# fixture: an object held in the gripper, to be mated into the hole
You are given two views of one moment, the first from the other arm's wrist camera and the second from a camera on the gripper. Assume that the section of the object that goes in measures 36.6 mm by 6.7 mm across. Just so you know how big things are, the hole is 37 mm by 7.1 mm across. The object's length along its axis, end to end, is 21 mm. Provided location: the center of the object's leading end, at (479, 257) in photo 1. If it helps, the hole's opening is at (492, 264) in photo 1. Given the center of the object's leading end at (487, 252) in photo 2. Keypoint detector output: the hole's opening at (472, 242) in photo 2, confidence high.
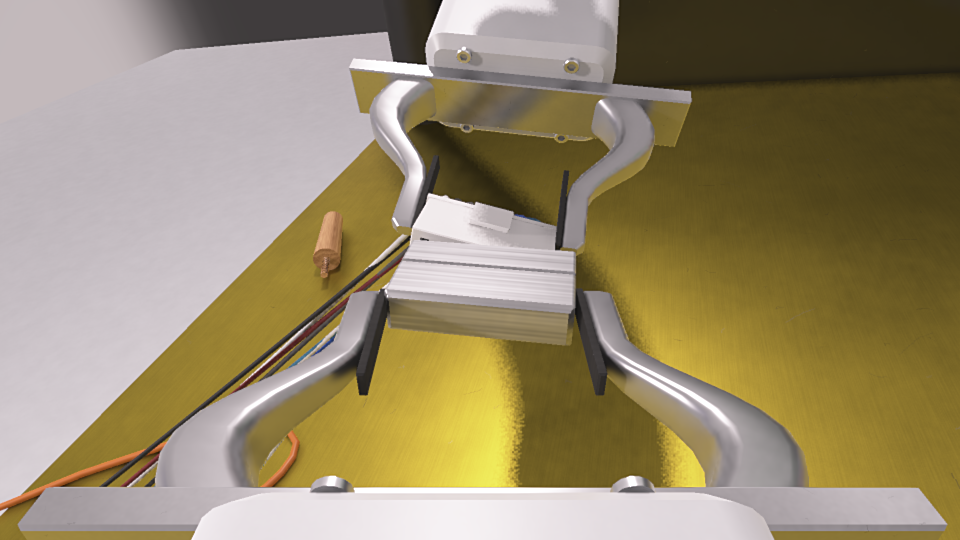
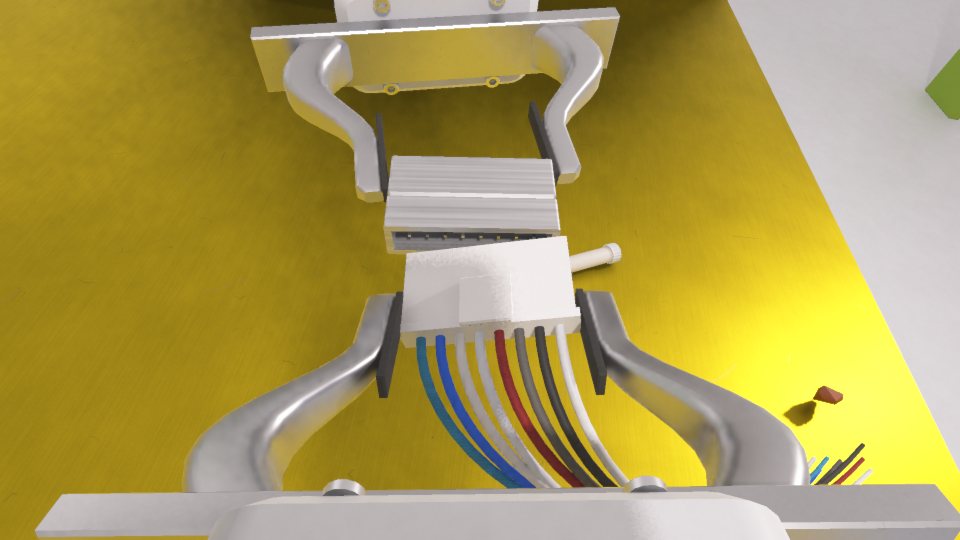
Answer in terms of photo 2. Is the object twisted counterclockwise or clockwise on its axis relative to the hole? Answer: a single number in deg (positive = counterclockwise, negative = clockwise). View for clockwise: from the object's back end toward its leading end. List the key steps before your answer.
Across its leading end, its midline runs from (410, 260) to (566, 243)
Matched to the hole, that would run from (407, 251) to (565, 253)
So it's rolled about 12° counterclockwise
Answer: 12

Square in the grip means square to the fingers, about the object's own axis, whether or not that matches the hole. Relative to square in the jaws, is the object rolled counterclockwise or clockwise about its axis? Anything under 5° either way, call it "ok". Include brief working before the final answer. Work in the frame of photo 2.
Across its leading end, its midline runs from (410, 260) to (566, 243)
Square in the fingers, that would run from (408, 254) to (566, 250)
So it's rolled about 8° counterclockwise
Answer: counterclockwise

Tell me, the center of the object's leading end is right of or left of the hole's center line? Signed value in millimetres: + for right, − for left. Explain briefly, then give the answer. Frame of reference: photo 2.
Leading end at (487, 252), hole at (472, 242)
Gap along the axis ≈ 3.0 mm
Pushed straight in, it lands at (487, 242)
Its miss has a component of 15.1 px right
Scale that way ≈ 4.26 px/mm
Offset = 15.1 / 4.26 = 3.5 mm
Answer: 3.5
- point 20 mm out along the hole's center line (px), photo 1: (501, 228)
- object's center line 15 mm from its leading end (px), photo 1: (488, 230)
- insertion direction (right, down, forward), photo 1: [-0.15, 0.51, -0.85]
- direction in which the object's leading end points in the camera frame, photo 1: [-0.15, 0.51, -0.85]
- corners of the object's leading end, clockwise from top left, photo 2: (406, 252), (566, 234), (567, 252), (414, 268)
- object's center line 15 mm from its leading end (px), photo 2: (488, 308)
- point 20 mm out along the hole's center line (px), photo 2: (472, 315)
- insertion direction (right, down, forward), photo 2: [-0.01, -0.82, 0.57]
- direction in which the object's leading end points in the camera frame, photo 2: [-0.01, -0.82, 0.57]
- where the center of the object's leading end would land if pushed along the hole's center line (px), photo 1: (478, 262)
